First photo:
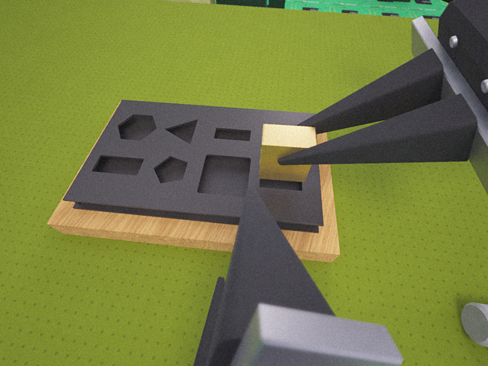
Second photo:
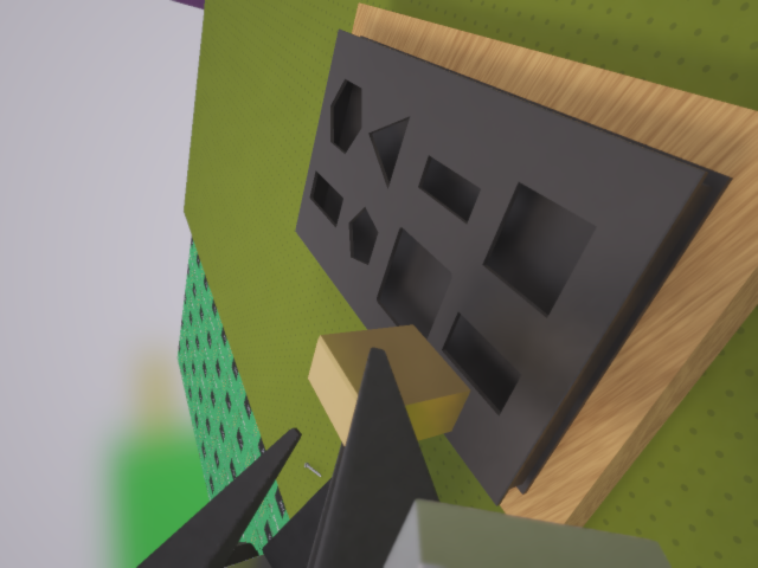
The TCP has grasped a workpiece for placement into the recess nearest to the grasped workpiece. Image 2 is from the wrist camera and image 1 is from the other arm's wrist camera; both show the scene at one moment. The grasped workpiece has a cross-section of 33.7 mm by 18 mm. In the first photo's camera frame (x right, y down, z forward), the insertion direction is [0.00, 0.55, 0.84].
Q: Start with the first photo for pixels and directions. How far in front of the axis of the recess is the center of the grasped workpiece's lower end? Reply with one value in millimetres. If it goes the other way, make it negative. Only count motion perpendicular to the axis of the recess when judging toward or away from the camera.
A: 4.7
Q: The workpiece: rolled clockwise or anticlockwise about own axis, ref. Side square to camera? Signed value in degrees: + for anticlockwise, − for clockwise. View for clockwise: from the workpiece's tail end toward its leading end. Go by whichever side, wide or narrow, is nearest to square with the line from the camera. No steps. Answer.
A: 9.5
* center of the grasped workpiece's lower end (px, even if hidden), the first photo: [281, 171]
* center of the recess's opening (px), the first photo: [280, 179]
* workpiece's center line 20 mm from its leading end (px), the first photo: [285, 154]
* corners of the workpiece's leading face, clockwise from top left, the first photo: [261, 161], [302, 164], [303, 181], [260, 178]
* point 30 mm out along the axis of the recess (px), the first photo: [286, 156]
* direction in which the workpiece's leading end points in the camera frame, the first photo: [0.00, 0.55, 0.84]
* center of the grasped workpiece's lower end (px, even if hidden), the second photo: [433, 374]
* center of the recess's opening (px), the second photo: [477, 361]
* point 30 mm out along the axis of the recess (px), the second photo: [410, 373]
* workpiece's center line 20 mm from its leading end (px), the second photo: [385, 384]
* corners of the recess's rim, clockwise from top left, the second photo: [458, 311], [521, 374], [498, 416], [441, 350]
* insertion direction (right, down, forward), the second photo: [0.83, -0.02, 0.56]
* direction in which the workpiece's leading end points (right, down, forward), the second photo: [0.83, -0.02, 0.56]
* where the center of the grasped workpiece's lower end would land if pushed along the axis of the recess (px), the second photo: [470, 367]
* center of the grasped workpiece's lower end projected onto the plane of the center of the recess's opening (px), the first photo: [278, 183]
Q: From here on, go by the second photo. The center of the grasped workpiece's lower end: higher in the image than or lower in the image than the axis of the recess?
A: lower
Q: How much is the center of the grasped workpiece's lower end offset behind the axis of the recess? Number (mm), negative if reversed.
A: 4.5
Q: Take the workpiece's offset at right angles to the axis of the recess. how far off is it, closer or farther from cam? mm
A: farther, 4.5 mm
